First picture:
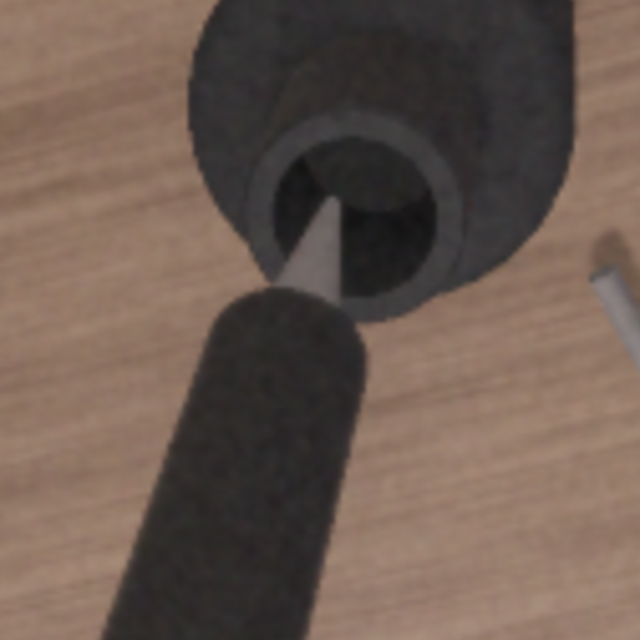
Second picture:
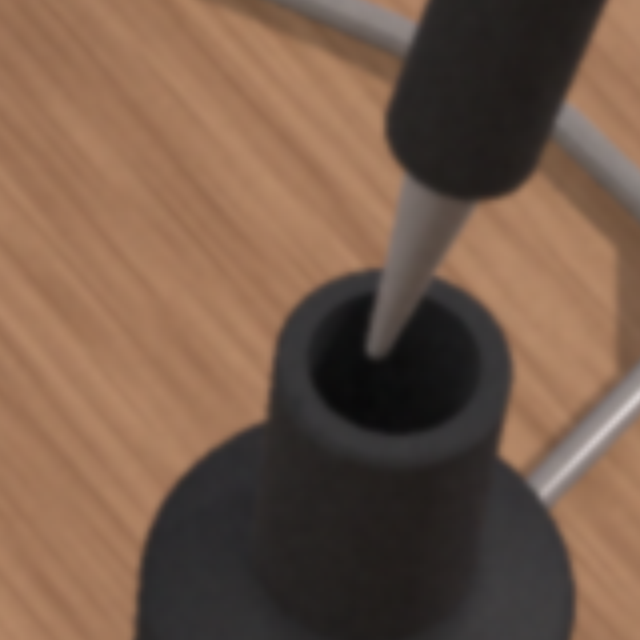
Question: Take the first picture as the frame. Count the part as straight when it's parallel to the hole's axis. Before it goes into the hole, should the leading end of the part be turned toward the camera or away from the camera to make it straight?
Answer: away
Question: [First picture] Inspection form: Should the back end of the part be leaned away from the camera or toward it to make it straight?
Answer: The back end should be leaned 9° toward the camera.
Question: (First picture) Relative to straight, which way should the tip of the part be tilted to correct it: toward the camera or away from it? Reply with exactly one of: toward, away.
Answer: away
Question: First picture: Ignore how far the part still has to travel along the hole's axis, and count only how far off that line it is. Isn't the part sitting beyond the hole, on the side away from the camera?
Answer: No
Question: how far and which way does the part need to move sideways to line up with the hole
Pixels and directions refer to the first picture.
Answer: 2 mm right
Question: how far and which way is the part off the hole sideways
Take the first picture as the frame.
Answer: 2 mm left
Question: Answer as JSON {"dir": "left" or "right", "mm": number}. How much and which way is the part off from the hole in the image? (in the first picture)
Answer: {"dir": "left", "mm": 2}
